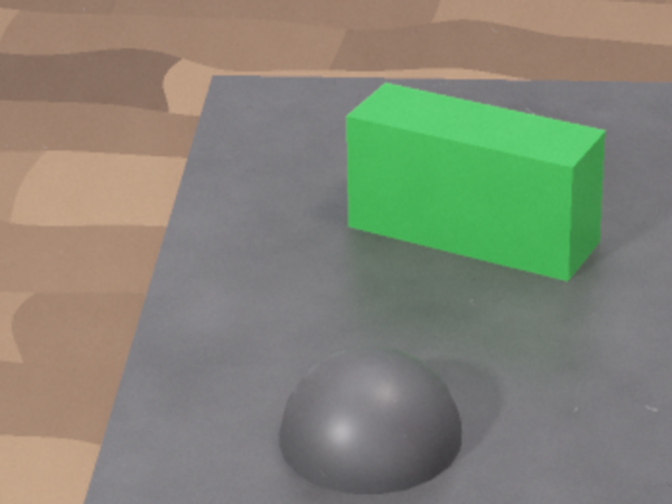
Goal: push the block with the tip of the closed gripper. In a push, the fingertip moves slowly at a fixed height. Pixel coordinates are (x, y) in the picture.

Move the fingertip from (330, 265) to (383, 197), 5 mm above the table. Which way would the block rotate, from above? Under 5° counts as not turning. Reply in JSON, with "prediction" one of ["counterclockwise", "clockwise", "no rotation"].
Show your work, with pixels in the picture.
In the picture, it goes mostly up.
The center of mass is at (474, 179). Projected to the push's height, it's at (473, 222).
The push's line passes left of the center of mass.
Pushing up, left of the center of mass, turns it clockwise.
Answer: {"prediction": "clockwise"}
